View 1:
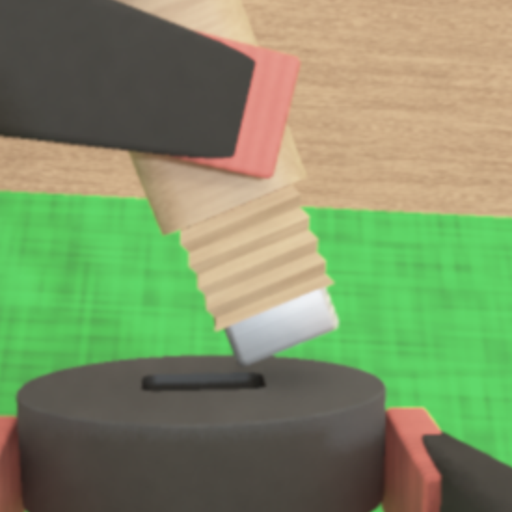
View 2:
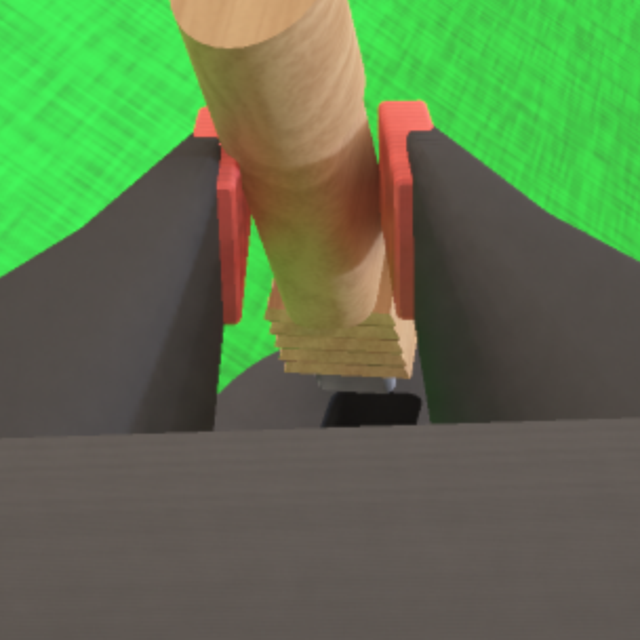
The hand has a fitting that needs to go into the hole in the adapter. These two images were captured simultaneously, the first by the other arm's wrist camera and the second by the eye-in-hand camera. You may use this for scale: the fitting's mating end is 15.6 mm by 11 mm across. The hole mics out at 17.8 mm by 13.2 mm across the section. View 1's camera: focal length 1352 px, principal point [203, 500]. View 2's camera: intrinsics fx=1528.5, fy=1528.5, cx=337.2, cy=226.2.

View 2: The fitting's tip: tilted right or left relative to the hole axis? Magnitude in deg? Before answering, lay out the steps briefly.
Tip at [364, 347]
50 mm back along its center line: [295, 113]
If it were straight, that would be at [332, 23]
The difference has a component of 44.6 px left
At about 8.29 px/mm, that's 44.6 / 8.29 = 5.4 mm
Its back end leans asin(5.4 / 50) = 6° that way, so its tip points right
Answer: right, 6 deg
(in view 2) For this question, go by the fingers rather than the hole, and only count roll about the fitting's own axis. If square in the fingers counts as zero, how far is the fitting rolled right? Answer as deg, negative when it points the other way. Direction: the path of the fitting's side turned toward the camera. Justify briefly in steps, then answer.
Across its tip, its midline runs from [328, 345] to [400, 348]
Square in the fingers, that would run from [328, 351] to [400, 342]
So it's rolled about 12° left
Answer: -12
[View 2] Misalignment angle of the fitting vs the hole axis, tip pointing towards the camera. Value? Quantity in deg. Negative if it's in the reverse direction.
-20
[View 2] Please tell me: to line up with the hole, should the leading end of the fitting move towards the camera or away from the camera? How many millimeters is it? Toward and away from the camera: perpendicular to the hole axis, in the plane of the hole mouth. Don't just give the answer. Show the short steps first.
View 2: tip at [364, 347], hole at [366, 431]
View 1: tip at [287, 342], hole at [203, 381]
Let g be the gap along the axis, d the offset away from view 2's camera, and s the offset to the right in view 2
s ≈ 0.9 mm
In view 2 it looks 11.8 mm out along the axis: 0.78 g + 0.63 d = 11.8
In view 1 it looks 12.4 mm across the axis (right is positive): 0.96 d + 0.27 s = 12.4
Solving: g = 4.9 mm, d = 12.7 mm
Answer: towards, 12.7 mm
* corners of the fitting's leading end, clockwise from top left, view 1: [238, 356], [331, 318], [339, 328], [241, 367]
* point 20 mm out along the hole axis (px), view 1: [200, 241]
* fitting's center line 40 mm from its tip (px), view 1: [183, 76]
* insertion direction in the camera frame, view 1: [0.02, 0.96, 0.27]
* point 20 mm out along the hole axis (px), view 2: [354, 311]
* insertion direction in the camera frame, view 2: [0.09, 0.85, 0.52]
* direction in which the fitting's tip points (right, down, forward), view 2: [0.18, 0.60, 0.78]
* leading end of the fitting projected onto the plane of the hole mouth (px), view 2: [367, 375]
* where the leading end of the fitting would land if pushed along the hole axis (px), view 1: [287, 376]
